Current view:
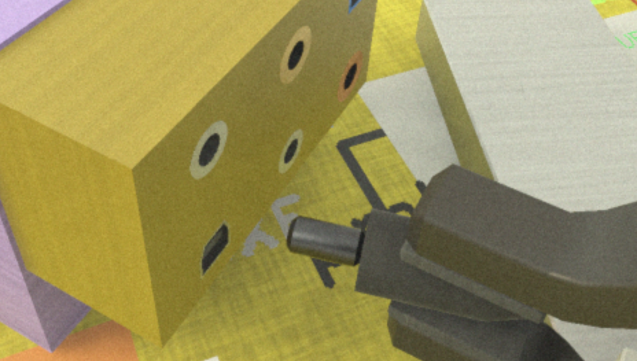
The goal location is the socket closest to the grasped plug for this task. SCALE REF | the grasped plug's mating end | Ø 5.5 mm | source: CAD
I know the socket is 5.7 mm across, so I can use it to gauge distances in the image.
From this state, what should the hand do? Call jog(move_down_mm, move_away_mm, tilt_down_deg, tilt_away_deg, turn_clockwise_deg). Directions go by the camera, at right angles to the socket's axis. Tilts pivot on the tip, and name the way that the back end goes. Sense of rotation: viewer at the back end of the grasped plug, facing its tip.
jog(-5.8, 1.0, 13, -9, 0)
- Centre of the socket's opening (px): [209, 149]
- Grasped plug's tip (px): [289, 232]
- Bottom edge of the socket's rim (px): [200, 166]
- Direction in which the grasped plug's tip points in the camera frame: [-0.98, -0.20, 0.09]
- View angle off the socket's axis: 66.0 degrees
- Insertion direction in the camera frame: [-0.88, -0.36, 0.29]
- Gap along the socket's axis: 18 mm
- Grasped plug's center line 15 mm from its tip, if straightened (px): [381, 278]
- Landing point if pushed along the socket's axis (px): [189, 182]
